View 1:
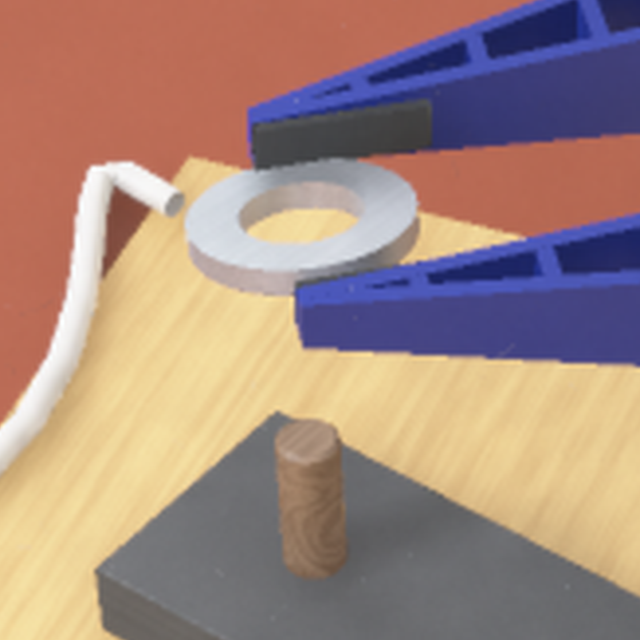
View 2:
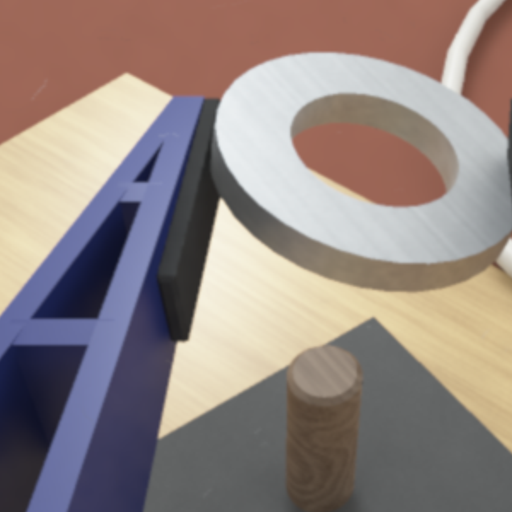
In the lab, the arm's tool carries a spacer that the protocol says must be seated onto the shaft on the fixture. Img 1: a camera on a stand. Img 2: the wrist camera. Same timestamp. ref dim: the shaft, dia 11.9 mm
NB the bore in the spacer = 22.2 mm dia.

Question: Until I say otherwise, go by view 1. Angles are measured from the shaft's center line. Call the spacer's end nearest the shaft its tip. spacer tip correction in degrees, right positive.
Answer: -3
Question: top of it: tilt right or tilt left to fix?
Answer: right
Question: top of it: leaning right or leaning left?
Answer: left
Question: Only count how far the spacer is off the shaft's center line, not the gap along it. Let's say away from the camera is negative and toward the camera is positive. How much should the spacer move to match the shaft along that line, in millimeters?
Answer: +5 mm
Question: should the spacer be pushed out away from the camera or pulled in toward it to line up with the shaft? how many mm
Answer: pulled in toward the camera, 5 mm
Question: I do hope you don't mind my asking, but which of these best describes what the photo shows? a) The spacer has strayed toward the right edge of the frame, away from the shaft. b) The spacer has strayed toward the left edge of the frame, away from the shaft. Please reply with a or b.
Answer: a
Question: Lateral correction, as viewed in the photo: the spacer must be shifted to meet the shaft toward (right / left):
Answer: Left
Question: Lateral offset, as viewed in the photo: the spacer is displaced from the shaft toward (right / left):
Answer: Right
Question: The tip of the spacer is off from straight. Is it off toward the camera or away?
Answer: toward
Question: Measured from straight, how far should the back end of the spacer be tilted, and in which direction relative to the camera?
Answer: 12°, toward the camera
